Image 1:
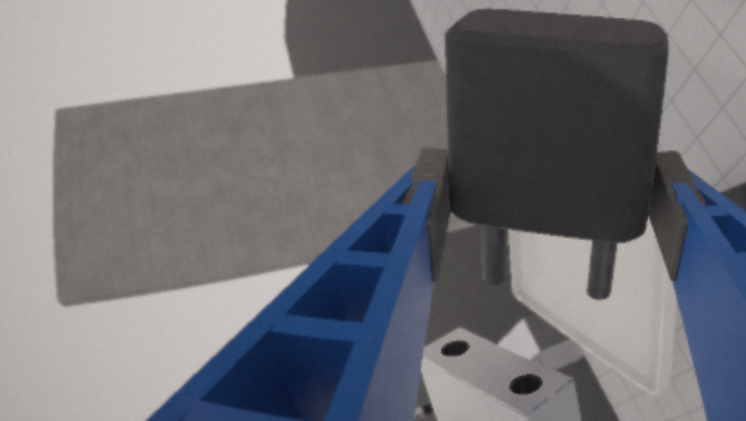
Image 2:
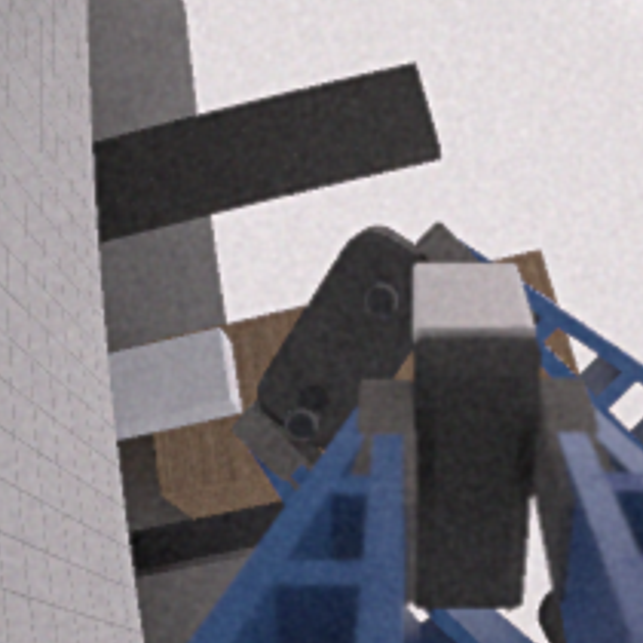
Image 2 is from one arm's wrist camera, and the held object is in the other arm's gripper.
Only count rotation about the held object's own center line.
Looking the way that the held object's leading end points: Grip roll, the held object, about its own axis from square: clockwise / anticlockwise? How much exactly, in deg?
clockwise, 13°
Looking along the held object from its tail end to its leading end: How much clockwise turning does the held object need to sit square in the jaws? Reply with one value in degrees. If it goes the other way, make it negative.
-13
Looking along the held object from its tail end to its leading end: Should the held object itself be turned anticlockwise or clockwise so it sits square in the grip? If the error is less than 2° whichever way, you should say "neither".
anticlockwise
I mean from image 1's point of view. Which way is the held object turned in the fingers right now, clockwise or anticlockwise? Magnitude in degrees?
clockwise, 13°
